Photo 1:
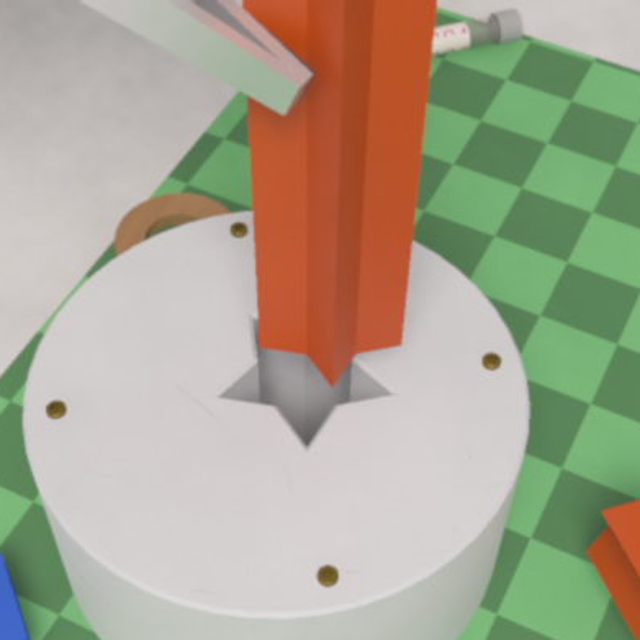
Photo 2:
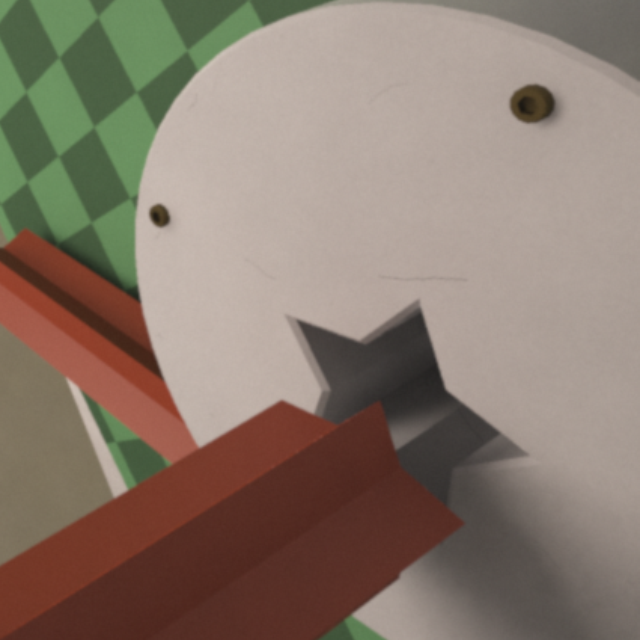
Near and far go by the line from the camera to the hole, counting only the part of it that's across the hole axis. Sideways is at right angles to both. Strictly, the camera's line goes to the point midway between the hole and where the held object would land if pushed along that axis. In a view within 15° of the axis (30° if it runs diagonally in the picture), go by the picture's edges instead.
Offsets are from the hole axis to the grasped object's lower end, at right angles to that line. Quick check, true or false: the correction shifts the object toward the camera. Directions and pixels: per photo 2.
True
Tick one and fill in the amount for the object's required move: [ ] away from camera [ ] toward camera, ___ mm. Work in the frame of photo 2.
Toward camera, 5.0 mm
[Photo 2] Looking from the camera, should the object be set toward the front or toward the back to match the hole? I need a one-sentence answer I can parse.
It should be set toward the front.
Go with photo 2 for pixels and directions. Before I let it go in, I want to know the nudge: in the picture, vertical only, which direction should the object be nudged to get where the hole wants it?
Up
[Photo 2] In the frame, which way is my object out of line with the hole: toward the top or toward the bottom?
bottom
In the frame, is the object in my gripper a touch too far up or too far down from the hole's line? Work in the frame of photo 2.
down
